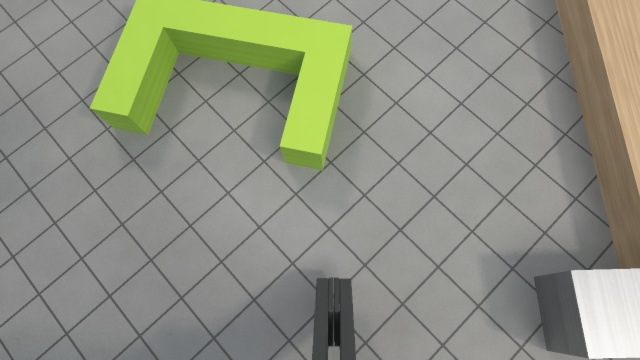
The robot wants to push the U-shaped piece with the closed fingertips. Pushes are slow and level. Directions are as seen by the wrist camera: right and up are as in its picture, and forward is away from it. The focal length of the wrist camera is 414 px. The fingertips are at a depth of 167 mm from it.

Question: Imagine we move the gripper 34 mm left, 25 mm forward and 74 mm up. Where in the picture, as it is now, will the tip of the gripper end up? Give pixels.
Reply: [258, 120]

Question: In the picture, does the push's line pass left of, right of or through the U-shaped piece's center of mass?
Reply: Through it

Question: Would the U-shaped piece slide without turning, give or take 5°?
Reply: Yes

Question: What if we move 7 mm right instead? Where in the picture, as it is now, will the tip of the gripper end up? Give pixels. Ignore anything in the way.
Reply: [351, 294]

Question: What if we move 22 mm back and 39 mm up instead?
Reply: [336, 199]
